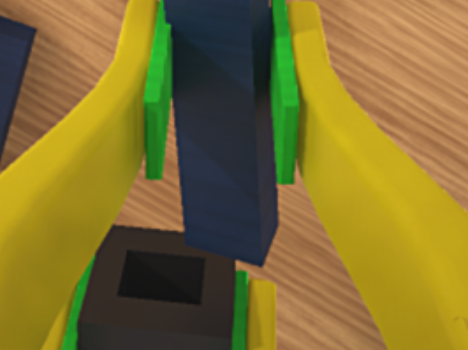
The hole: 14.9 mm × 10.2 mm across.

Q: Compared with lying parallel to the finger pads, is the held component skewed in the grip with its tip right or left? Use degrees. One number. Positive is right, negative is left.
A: +4
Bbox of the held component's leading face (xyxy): [190, 211, 274, 266]
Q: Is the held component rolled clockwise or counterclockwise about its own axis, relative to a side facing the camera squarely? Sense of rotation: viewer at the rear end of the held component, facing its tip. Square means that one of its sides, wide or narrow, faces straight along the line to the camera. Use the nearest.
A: Clockwise
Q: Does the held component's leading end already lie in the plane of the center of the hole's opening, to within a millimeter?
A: No
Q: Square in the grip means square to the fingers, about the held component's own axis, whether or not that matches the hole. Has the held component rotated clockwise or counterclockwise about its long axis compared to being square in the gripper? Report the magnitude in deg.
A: Clockwise, 20°
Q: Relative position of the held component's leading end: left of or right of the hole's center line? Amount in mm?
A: Right, 12.2 mm
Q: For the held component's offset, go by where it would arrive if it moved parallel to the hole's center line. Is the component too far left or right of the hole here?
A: right
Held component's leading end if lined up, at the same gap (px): (163, 229)
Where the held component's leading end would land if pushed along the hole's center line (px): (229, 284)
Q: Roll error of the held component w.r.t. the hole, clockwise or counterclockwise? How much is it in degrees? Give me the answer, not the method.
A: Clockwise, 17°
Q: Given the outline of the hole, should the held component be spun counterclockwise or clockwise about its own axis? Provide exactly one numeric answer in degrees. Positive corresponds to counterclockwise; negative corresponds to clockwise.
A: +17
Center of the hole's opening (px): (162, 276)
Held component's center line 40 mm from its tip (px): (220, 42)
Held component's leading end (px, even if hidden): (232, 237)
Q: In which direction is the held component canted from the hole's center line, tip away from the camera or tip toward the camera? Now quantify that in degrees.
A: Away, 2°
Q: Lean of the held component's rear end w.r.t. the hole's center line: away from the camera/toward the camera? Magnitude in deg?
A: Toward, 2°
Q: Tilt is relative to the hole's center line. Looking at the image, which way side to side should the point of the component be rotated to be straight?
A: Left
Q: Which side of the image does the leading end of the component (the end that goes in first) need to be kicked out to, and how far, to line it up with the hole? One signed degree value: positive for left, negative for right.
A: 6°
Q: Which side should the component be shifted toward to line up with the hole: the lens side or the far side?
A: the far side
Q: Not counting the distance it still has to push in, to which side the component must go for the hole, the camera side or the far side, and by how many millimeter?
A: To the far side, 0.9 mm.
